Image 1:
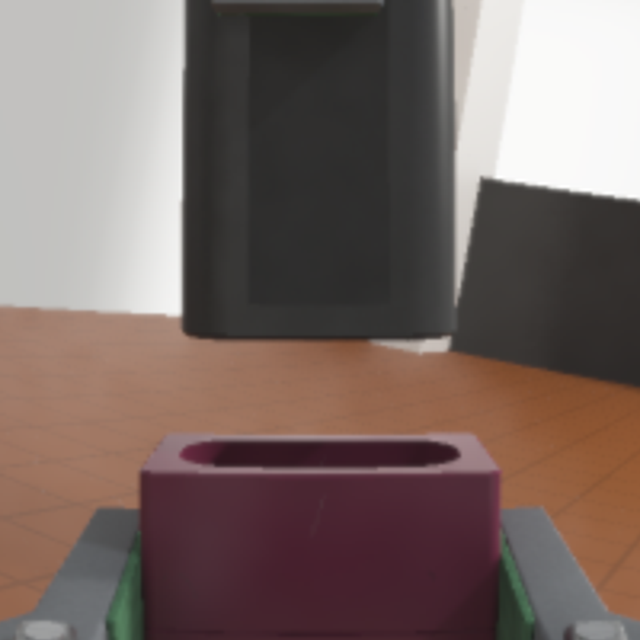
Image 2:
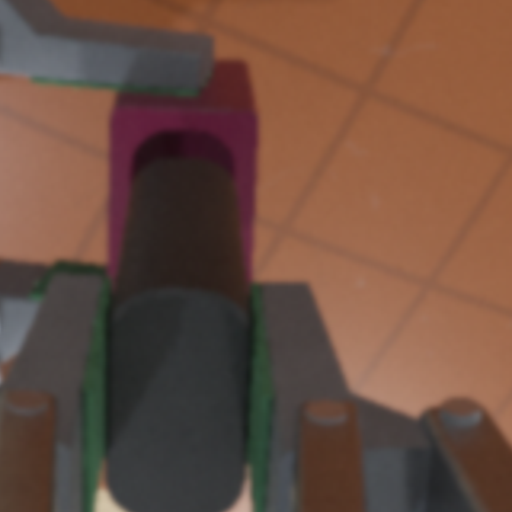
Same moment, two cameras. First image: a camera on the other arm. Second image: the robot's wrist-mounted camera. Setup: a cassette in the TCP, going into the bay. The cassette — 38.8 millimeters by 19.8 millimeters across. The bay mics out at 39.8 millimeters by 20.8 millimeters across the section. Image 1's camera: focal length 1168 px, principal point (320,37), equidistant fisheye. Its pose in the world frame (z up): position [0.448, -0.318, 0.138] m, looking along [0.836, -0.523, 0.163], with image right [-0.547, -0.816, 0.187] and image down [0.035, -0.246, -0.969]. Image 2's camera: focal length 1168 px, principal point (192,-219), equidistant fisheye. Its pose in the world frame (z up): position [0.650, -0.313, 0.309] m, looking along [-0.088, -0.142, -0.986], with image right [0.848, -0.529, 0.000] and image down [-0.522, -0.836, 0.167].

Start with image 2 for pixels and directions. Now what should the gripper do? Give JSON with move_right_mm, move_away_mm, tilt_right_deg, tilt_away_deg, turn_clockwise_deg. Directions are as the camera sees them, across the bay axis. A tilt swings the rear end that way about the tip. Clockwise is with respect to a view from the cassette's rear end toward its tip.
{"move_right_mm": -0.3, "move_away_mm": 0.2, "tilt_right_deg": 0, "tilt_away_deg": 0, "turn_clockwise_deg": 0}

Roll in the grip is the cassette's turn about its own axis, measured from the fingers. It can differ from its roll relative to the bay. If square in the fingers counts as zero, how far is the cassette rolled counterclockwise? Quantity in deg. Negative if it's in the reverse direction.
0.0
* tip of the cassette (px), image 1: (318,334)
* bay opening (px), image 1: (320,453)
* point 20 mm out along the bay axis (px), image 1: (320,315)
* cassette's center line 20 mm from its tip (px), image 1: (318,195)
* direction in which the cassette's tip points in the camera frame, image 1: [0.00, 0.99, -0.16]
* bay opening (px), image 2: (181,223)
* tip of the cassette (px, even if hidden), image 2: (181,254)
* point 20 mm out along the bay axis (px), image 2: (179,261)
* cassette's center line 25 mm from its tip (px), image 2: (180,310)
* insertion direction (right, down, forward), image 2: [0.00, 0.02, 1.00]
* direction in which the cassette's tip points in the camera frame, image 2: [0.00, 0.02, 1.00]
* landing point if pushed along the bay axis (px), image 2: (182,223)
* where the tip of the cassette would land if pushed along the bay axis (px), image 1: (318,452)
